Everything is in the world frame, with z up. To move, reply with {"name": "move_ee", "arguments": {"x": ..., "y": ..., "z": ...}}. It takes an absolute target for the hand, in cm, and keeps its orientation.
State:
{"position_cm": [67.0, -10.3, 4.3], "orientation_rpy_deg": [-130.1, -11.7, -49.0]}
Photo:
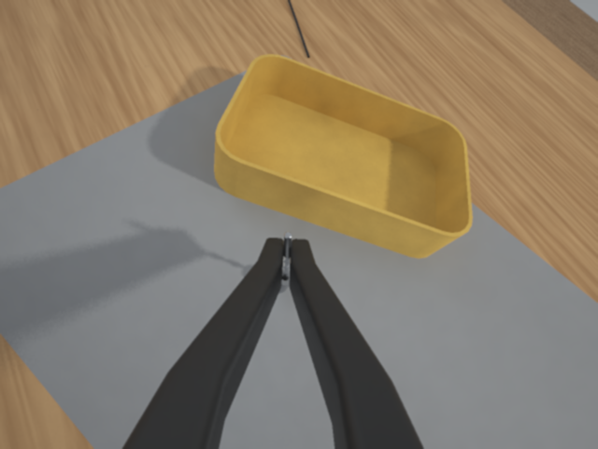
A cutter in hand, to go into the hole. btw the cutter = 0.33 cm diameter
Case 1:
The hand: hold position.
{"name": "move_ee", "arguments": {"x": 67.0, "y": -10.3, "z": 4.3}}
